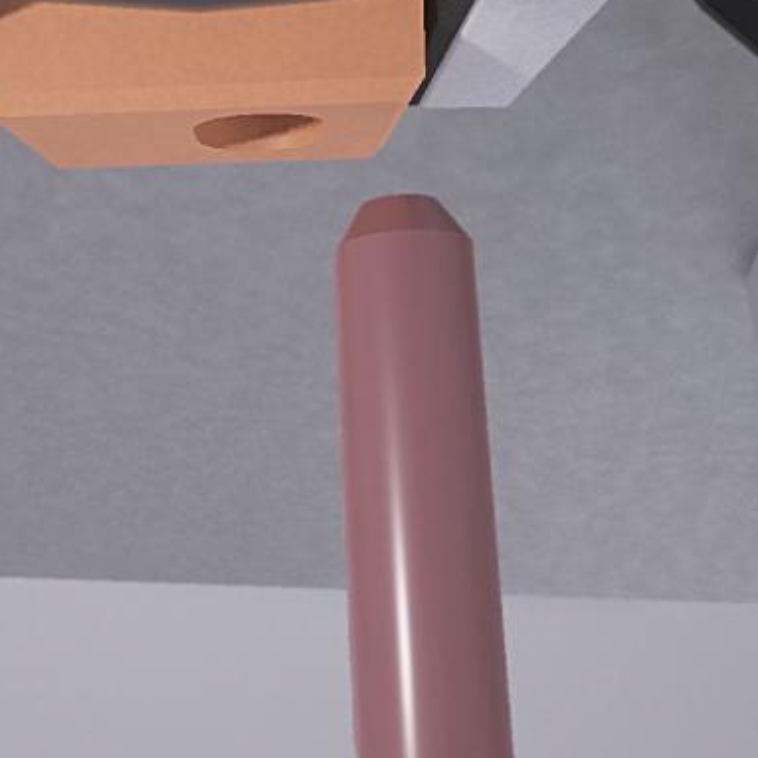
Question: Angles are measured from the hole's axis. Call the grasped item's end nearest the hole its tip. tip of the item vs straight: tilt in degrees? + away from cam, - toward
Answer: +10°

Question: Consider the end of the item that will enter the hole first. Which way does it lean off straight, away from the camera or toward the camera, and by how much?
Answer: Away from the camera, 10°

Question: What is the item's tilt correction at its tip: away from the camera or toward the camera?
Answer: The tip needs 10° toward the camera.

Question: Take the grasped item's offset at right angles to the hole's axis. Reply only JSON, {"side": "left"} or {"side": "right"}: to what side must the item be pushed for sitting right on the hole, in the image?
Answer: {"side": "left"}

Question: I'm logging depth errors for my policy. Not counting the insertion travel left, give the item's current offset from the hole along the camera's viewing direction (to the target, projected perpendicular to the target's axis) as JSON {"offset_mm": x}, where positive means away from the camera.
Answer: {"offset_mm": -9.4}

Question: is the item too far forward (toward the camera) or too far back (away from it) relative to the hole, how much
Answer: too far forward, 9.4 mm

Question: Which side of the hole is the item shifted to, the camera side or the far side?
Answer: The camera side, 9.4 mm.
